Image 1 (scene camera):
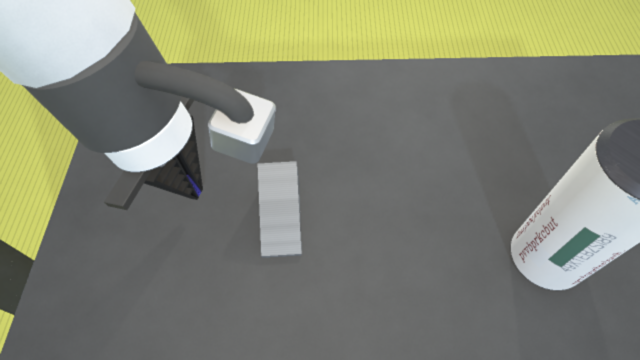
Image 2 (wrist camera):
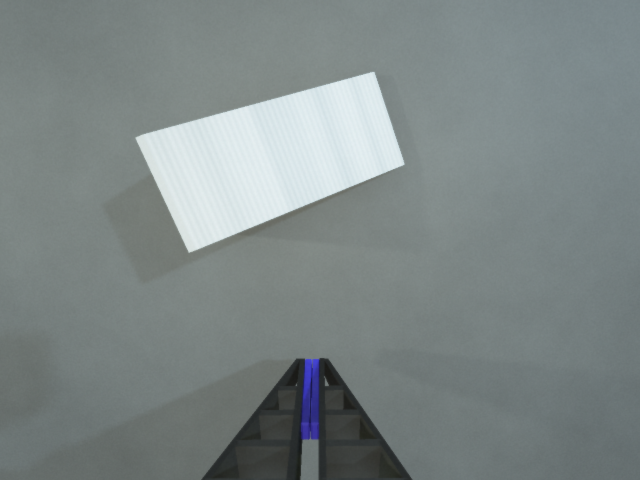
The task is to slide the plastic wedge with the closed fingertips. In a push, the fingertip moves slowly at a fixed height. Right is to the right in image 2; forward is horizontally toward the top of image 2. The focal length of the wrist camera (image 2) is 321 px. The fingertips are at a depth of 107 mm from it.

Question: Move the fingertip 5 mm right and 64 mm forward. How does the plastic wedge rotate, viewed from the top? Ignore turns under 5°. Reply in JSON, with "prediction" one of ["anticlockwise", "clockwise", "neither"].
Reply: {"prediction": "anticlockwise"}

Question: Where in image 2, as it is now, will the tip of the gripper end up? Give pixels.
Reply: (328, 170)

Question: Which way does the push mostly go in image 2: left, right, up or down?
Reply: up

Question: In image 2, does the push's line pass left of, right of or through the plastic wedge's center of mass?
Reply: Right of it
